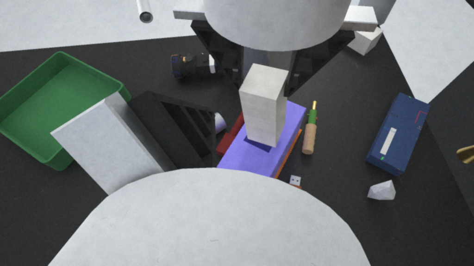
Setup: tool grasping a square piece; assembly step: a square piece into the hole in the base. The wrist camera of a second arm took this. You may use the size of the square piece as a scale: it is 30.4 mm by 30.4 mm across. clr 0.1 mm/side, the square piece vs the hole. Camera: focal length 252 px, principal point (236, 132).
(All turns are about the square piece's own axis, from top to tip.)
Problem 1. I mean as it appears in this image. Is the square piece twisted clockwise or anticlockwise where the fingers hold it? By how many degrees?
Clockwise, 17°

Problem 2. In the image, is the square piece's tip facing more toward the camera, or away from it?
Away

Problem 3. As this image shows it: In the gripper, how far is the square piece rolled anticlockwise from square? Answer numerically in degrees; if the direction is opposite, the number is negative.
-17

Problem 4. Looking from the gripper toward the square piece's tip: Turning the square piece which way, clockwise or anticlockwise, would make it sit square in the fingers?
Anticlockwise

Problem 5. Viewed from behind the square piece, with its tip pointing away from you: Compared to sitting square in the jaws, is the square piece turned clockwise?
Yes
